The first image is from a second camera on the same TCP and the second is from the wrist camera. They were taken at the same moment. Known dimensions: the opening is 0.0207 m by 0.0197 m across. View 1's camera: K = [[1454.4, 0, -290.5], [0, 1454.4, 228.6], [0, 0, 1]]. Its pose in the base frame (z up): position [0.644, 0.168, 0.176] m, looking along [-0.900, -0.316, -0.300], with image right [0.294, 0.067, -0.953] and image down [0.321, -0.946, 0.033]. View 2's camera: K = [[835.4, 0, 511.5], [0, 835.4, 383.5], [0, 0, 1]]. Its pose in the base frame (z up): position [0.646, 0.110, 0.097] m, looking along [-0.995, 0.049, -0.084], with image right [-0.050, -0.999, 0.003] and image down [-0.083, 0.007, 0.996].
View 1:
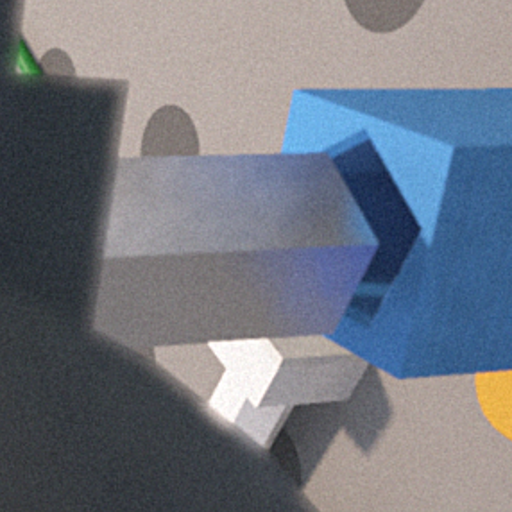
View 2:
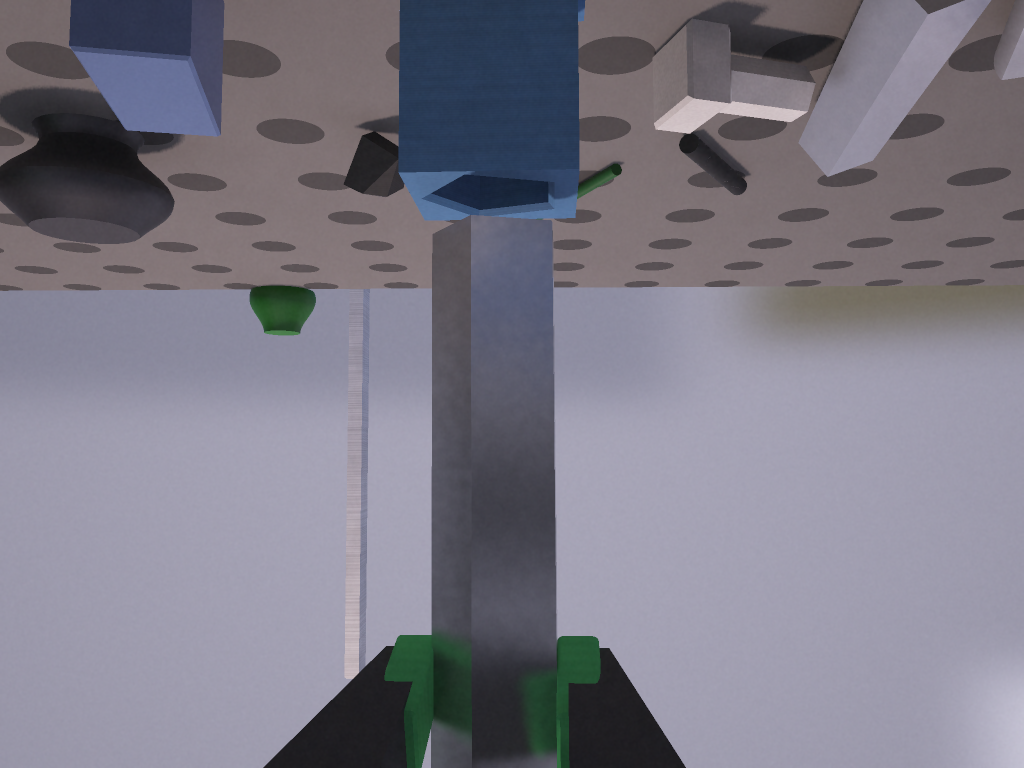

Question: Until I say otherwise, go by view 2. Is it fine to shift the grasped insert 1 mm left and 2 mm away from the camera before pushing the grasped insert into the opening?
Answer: Yes. It's already straight, so go ahead.
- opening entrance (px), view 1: [343, 228]
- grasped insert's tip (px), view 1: [309, 243]
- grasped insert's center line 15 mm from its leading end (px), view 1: [197, 248]
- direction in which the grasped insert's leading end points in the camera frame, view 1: [0.95, -0.04, 0.30]
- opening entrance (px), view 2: [494, 197]
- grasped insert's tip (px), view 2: [498, 232]
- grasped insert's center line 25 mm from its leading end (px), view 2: [499, 387]
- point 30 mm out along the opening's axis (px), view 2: [494, 379]
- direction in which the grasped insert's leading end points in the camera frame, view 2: [-0.01, -1.00, 0.09]
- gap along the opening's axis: 7 mm
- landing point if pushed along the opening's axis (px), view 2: [498, 192]
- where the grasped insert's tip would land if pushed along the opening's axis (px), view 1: [356, 241]
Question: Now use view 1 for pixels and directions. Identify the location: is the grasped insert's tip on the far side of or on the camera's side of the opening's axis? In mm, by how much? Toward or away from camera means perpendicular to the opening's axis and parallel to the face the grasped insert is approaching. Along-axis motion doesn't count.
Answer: camera's side, 2 mm
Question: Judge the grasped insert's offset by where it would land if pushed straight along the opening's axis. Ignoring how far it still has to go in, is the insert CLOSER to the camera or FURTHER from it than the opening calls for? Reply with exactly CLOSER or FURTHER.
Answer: CLOSER
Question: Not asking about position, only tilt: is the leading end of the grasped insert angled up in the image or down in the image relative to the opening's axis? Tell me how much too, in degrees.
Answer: 0°
